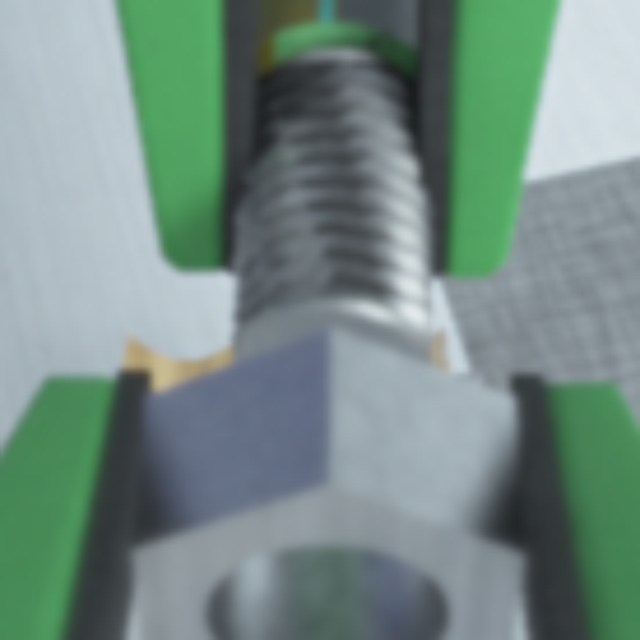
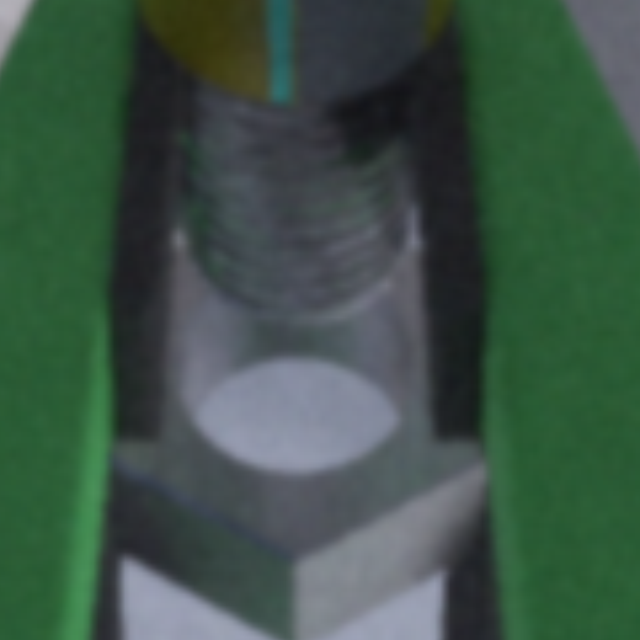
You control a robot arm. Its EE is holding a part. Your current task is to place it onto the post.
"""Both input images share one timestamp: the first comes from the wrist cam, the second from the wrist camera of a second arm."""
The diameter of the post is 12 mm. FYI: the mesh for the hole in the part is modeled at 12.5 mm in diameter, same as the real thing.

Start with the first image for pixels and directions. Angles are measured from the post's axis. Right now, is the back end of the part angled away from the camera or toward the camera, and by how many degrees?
Toward the camera, 3 degrees
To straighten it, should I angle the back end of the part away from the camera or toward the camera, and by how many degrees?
Away from the camera, 3 degrees
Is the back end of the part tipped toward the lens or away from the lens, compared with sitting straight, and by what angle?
Toward the lens, 3°
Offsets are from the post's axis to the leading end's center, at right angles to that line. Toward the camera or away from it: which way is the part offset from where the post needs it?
Toward
